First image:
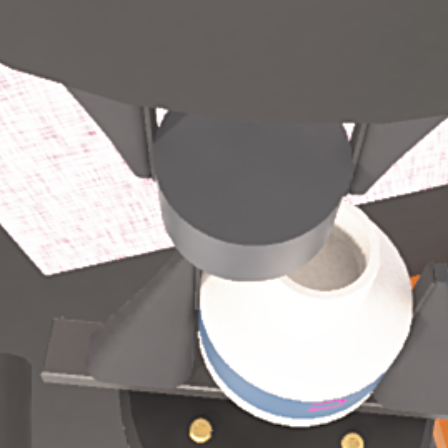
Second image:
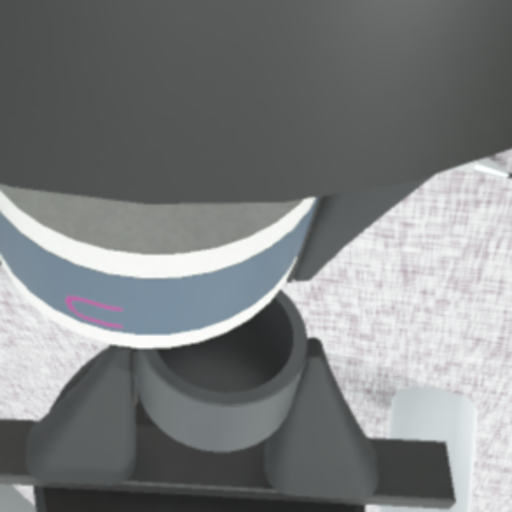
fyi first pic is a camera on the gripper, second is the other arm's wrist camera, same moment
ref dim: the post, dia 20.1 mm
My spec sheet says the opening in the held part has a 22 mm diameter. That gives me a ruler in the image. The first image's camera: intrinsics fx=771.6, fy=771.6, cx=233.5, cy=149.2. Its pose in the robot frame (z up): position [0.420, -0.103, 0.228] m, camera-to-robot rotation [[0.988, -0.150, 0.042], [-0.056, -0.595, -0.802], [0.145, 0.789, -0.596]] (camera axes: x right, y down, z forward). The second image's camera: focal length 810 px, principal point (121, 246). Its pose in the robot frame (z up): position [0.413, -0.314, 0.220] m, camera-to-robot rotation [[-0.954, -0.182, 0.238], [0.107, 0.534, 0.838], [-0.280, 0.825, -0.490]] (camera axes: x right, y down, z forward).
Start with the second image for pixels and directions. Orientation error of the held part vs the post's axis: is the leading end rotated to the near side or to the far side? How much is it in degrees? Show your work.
Leading end at (222, 330)
10 mm back along its center line: (217, 364)
If it were straight, that would be at (215, 359)
The difference has a component of 5.8 px to the near side
At about 5.45 px/mm, that's 5.8 / 5.45 = 1.1 mm
Its back end leans asin(1.1 / 10) = 6° that way, so its leading end points to the far side
So: 6° to the far side

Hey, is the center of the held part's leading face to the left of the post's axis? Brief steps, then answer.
Leading end at (222, 330), post at (142, 280)
Gap along the axis ≈ 13.0 mm
Pushed straight on, it lands at (232, 287)
Its miss has a component of 90.3 px right
Scale that way ≈ 7.03 px/mm
Offset = 90.3 / 7.03 = 12.8 mm
So: No

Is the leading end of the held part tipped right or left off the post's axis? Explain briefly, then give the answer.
Leading end at (222, 330)
10 mm back along its center line: (217, 364)
If it were straight, that would be at (215, 359)
The difference has a component of 1.9 px right
At about 6.09 px/mm, that's 1.9 / 6.09 = 0.3 mm
Its back end leans asin(0.3 / 10) = 2° that way, so its leading end points left
So: Left
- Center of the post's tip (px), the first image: (320, 244)
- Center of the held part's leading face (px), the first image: (247, 198)
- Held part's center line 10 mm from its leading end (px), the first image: (251, 168)
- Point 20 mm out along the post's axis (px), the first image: (341, 179)
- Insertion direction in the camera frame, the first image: [-0.05, 0.56, 0.82]
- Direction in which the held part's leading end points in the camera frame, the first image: [-0.03, 0.47, 0.88]
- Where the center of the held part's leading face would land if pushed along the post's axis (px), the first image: (242, 239)

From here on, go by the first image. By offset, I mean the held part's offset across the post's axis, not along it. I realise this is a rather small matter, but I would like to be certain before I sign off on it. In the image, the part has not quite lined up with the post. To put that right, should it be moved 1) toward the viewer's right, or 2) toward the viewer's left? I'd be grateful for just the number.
1

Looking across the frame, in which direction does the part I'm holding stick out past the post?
To the left.
